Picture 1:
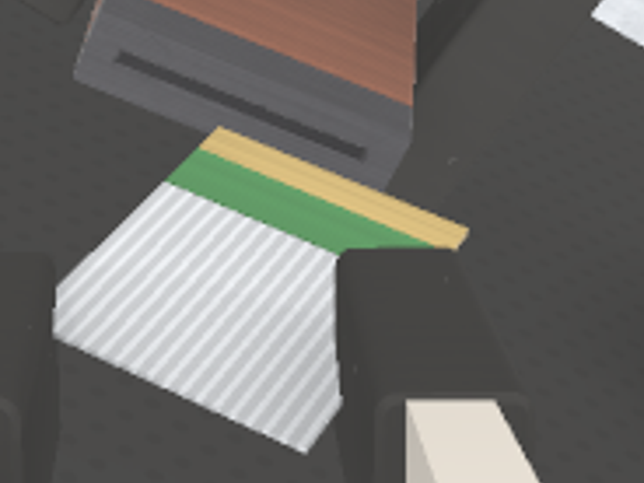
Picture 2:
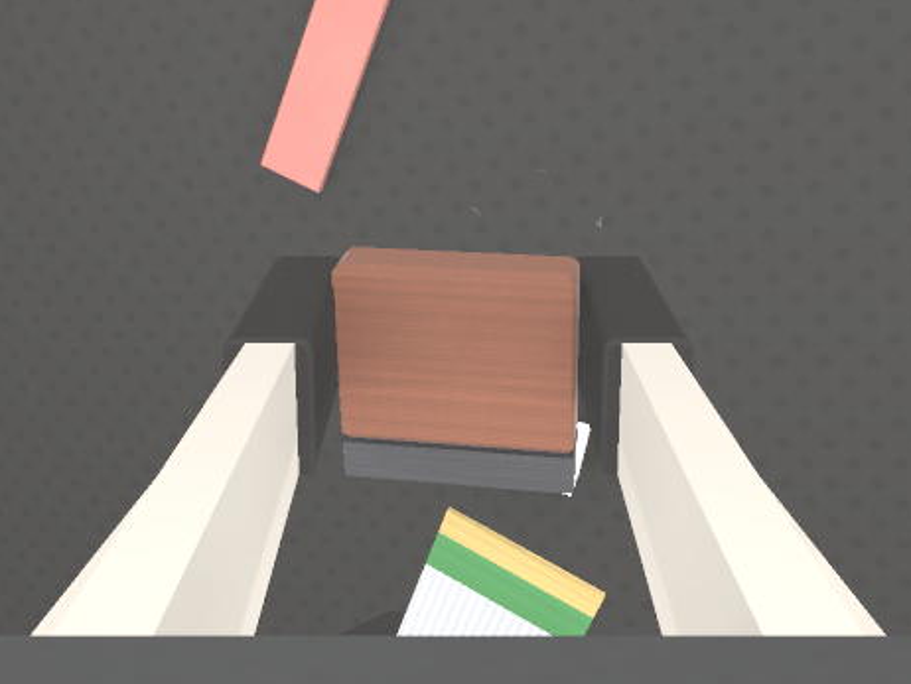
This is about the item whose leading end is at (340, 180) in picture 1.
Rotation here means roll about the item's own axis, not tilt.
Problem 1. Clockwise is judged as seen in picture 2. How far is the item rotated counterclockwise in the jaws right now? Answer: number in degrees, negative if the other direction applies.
11
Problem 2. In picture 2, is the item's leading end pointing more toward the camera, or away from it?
toward
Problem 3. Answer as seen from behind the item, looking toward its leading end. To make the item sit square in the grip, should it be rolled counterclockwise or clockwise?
counterclockwise
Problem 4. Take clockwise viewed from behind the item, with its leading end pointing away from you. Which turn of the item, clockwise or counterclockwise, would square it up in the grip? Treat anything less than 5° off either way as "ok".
counterclockwise
